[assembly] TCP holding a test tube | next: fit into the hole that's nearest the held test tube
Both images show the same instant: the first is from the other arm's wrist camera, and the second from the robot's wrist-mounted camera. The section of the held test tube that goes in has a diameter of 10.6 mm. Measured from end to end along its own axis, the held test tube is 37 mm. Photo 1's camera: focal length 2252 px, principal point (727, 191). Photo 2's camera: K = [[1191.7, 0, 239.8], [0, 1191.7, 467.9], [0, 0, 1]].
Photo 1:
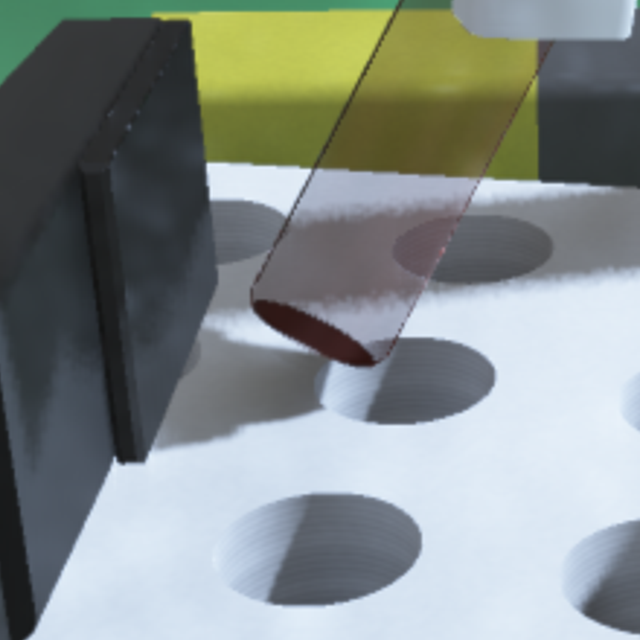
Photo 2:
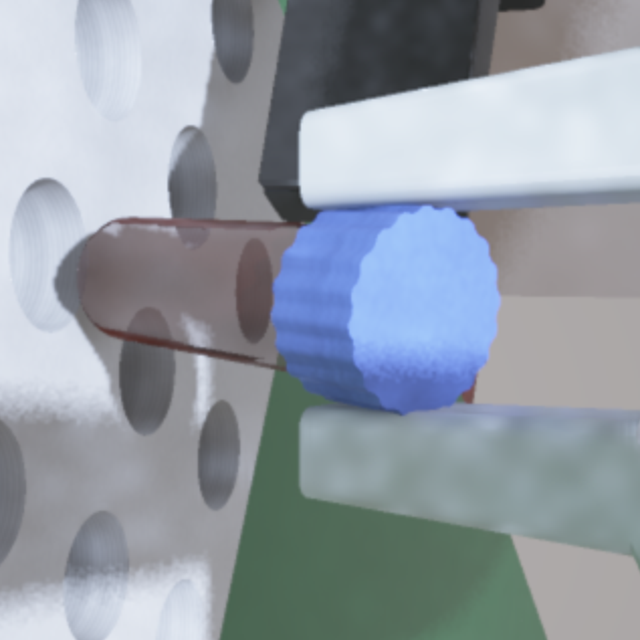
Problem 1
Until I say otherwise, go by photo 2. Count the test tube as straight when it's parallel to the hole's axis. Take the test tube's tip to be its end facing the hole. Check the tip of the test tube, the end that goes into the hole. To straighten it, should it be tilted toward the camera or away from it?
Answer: Toward the camera

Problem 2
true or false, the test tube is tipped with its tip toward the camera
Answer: false

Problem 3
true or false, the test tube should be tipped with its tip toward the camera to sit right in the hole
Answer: true

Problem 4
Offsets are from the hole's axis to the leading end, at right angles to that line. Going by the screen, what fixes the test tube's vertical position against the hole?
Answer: Bring it higher

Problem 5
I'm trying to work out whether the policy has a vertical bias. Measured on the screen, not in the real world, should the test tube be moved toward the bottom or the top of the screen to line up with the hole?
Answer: Top

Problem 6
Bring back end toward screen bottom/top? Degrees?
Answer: Toward screen top, 3°

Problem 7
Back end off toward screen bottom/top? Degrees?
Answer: Toward screen bottom, 3°

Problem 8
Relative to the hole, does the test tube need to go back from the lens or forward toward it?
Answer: Forward toward the lens, 5.8 mm.
